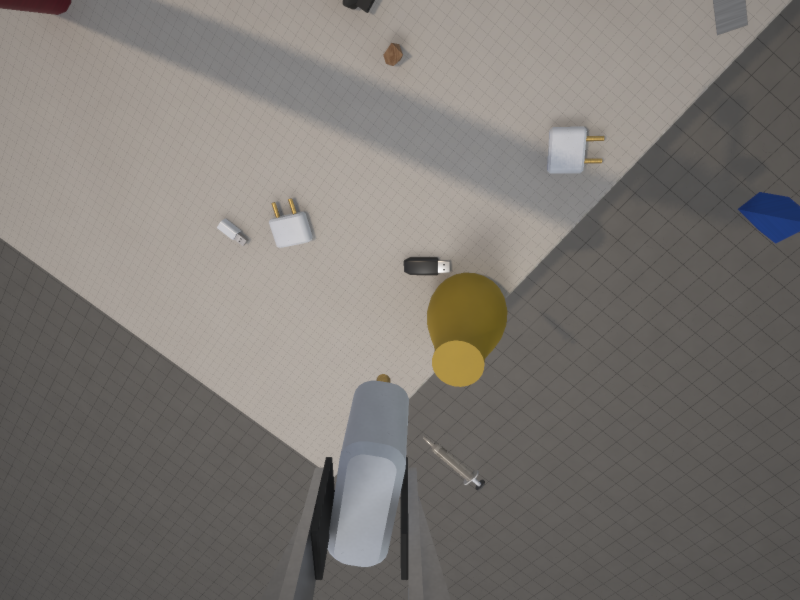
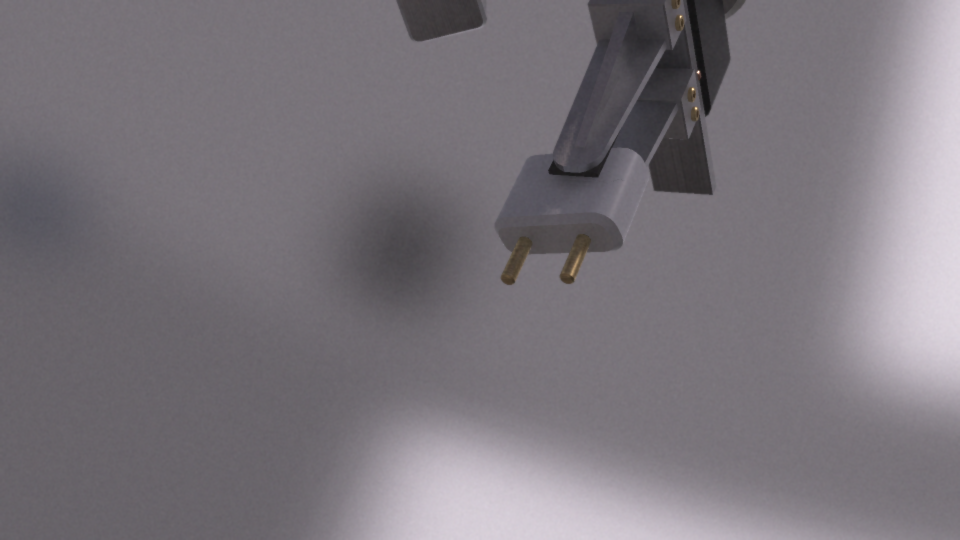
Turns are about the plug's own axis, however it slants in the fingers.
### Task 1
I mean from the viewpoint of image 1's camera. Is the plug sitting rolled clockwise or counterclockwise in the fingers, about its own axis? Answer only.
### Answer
clockwise
